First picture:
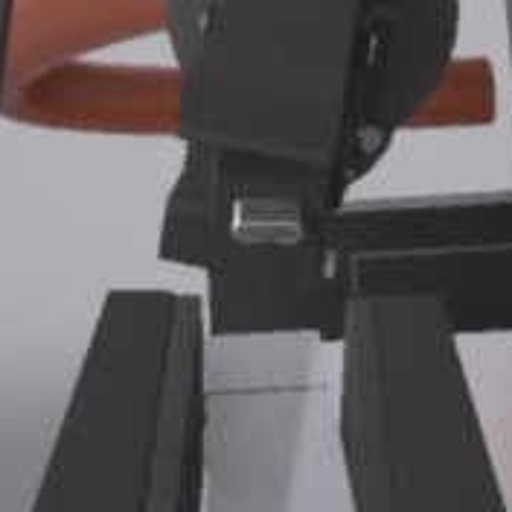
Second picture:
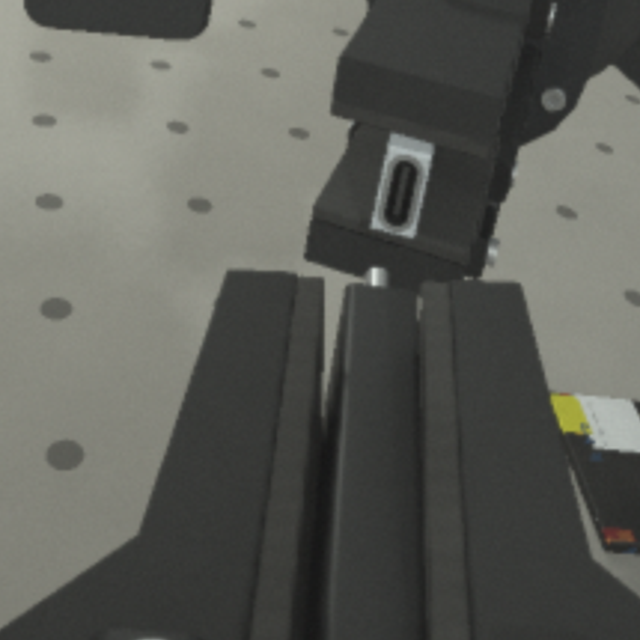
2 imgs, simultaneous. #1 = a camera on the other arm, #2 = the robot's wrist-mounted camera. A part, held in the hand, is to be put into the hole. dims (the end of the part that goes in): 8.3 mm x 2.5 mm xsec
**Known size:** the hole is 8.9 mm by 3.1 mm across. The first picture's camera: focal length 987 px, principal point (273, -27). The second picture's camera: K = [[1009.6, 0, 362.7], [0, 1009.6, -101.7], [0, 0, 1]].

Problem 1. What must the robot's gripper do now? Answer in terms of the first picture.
Tilt the part's rear end 4.9° left and 7.3° toward the camera, pivoting on its leading end. Shift the part 2.4 mm left. Then guide it straight in.
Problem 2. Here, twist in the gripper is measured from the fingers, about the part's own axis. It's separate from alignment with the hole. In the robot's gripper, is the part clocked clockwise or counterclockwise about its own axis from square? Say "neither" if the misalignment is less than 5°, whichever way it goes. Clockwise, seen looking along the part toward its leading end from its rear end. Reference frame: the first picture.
clockwise
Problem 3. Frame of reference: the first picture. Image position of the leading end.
(267, 233)
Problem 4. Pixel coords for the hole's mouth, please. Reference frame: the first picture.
(260, 354)
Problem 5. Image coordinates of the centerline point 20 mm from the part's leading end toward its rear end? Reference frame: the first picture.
(269, 167)
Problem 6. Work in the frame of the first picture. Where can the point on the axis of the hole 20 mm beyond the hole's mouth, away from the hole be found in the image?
(247, 240)
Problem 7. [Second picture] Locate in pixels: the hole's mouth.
(400, 193)
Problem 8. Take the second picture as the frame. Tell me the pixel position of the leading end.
(372, 299)
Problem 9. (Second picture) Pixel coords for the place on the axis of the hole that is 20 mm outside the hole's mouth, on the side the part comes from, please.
(383, 278)
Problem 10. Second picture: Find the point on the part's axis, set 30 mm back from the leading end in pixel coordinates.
(363, 557)
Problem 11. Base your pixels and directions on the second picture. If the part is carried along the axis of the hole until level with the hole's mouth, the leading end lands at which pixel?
(392, 209)
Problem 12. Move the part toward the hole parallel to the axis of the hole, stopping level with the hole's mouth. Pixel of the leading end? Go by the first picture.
(284, 347)
